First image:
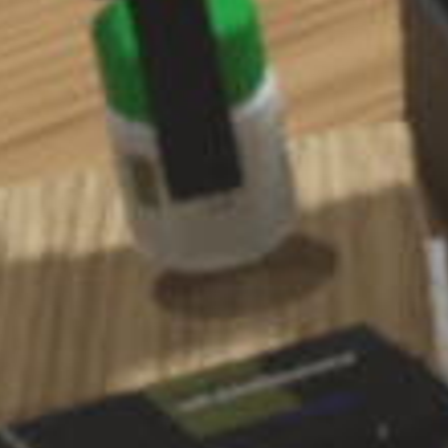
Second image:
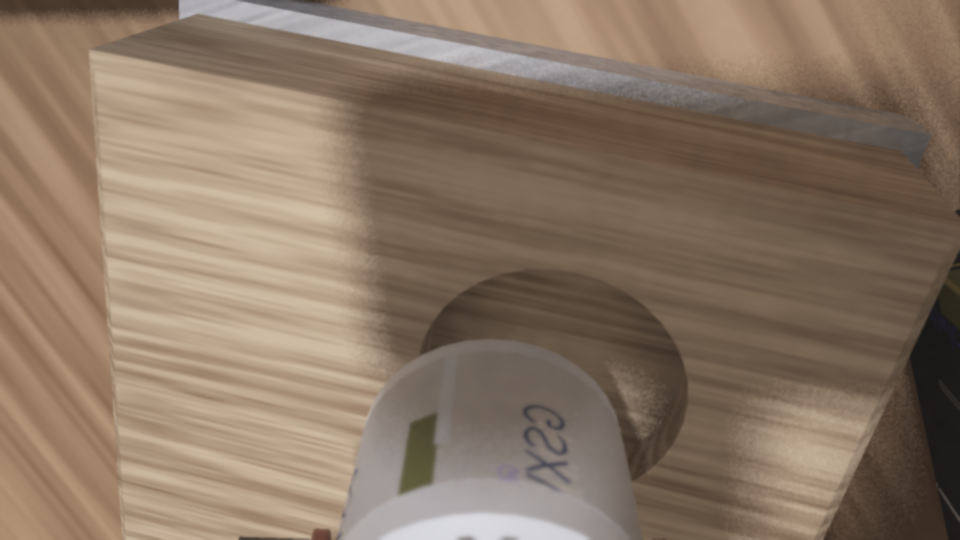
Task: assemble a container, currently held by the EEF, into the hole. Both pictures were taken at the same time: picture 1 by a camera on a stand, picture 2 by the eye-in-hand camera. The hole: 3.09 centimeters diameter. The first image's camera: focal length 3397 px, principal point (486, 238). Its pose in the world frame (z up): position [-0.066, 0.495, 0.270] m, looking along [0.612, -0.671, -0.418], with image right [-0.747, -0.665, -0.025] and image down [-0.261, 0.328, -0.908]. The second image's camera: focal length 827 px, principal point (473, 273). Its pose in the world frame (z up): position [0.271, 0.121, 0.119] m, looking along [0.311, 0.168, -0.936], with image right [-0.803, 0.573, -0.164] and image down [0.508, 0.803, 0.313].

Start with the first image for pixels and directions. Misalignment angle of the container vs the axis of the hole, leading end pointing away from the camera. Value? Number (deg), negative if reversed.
+9
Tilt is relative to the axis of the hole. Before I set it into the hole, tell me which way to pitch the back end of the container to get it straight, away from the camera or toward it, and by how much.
Away from the camera by 9°
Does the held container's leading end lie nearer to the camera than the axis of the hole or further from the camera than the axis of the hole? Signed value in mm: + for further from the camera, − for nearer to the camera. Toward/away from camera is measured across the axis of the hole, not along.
+5.3
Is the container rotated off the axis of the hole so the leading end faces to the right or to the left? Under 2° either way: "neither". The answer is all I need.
neither
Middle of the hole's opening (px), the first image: (245, 275)
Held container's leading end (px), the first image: (217, 231)
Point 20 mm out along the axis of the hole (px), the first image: (221, 164)
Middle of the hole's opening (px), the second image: (548, 391)
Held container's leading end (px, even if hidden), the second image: (492, 438)
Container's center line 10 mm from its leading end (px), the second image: (490, 500)
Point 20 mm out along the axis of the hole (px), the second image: (525, 511)
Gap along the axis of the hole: 6.3 mm
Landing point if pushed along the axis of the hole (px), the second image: (500, 405)
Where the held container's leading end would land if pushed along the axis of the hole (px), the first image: (224, 265)
